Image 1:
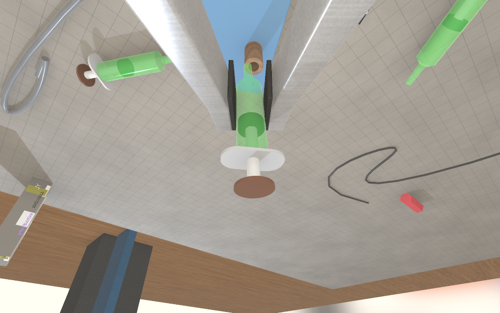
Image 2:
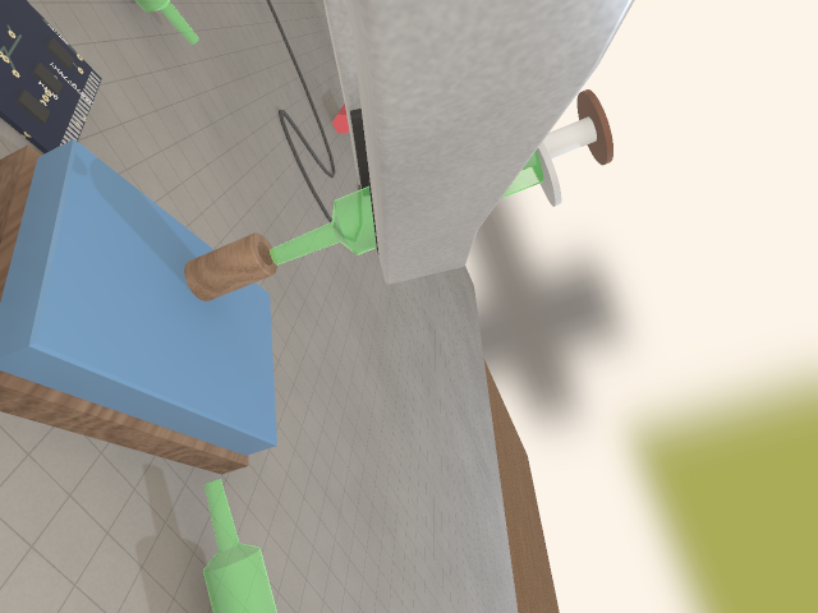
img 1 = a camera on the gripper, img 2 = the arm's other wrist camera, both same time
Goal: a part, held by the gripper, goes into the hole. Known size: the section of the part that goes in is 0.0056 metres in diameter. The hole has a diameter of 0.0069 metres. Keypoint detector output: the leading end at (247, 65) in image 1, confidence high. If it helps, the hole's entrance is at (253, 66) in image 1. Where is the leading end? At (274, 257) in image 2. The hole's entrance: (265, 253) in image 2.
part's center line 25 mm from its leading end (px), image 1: (249, 92)
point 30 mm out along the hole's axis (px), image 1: (254, 95)
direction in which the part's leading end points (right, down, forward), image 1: [-0.04, -0.82, 0.57]
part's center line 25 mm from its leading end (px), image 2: (360, 222)
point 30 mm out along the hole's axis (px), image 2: (363, 212)
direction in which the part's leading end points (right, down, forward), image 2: [-0.93, 0.35, 0.14]
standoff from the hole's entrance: 4.1 mm
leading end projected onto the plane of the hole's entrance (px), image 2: (260, 262)
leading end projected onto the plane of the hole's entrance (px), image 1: (247, 62)
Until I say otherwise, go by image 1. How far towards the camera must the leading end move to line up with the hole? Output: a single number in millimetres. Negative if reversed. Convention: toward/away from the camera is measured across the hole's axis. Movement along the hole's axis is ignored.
-3.3
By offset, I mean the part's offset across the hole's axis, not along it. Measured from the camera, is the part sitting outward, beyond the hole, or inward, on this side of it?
Inward
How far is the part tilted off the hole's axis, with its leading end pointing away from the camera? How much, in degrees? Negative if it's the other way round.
-5
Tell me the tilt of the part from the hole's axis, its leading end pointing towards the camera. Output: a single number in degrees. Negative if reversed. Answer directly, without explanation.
5
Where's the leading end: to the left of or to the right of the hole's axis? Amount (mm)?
3.9 mm left
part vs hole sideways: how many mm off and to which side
3.9 mm, left
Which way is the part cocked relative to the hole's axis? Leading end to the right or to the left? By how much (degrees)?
2° left
